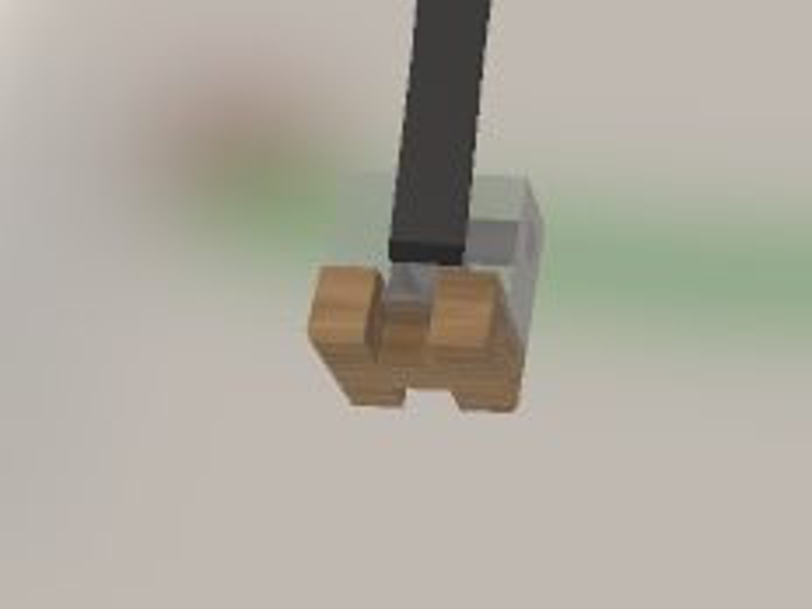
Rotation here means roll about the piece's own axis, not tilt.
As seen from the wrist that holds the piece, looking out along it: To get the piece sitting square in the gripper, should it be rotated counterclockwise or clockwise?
Counterclockwise
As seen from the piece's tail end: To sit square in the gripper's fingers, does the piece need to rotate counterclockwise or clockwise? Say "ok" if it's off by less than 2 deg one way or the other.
Counterclockwise
